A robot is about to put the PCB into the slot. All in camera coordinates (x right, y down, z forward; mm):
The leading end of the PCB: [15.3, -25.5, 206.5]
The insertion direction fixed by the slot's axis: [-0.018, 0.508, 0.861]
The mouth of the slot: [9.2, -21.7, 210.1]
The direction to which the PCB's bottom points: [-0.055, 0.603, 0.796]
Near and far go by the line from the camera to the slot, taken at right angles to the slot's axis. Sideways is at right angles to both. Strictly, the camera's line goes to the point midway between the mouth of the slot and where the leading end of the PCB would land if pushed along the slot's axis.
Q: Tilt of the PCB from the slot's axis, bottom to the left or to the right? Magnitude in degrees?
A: left, 1°
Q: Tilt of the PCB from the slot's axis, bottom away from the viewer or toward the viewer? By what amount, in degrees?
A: toward, 7°
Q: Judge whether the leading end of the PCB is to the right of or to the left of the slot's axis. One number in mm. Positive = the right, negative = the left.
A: 5.8
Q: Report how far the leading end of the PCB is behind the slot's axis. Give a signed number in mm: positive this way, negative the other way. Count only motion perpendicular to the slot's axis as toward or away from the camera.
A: 2.1
